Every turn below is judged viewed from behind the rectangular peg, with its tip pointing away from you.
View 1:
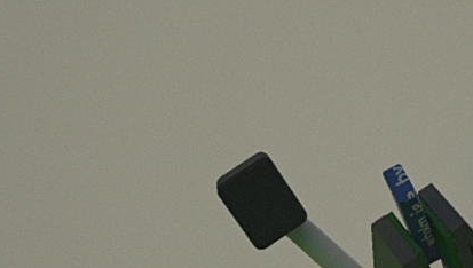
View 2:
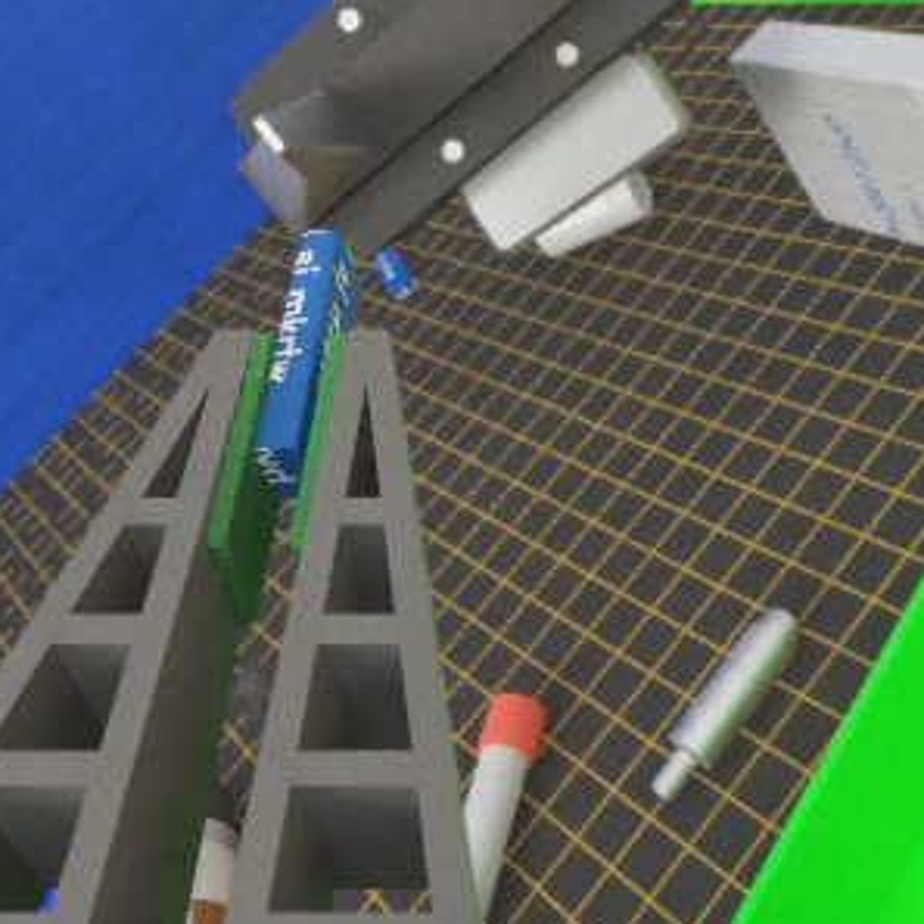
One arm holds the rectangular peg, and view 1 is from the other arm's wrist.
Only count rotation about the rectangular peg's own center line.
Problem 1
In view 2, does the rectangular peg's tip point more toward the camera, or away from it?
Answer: Away

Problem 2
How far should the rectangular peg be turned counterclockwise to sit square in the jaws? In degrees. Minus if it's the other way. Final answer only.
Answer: -9

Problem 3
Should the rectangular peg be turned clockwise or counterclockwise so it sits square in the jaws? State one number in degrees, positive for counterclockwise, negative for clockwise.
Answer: -9

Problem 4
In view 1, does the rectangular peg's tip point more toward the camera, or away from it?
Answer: Toward
